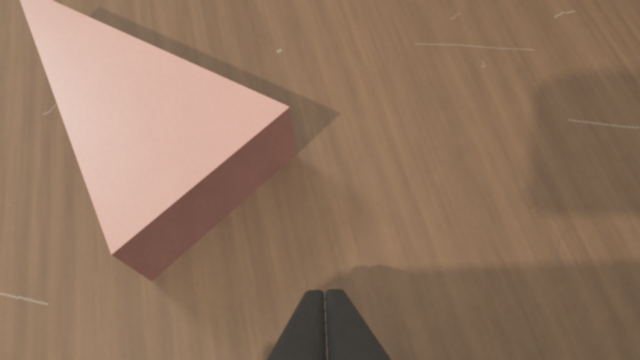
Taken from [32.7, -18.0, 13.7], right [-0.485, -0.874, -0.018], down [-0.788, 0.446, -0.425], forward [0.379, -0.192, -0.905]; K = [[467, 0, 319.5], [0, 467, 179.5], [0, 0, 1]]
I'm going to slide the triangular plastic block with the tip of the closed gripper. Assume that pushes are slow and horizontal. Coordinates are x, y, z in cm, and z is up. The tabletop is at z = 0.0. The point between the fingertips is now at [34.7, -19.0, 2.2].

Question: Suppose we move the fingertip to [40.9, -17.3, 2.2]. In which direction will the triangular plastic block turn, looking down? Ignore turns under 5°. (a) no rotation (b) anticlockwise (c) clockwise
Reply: a

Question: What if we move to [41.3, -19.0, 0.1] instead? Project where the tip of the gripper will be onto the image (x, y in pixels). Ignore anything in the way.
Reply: [229, 137]
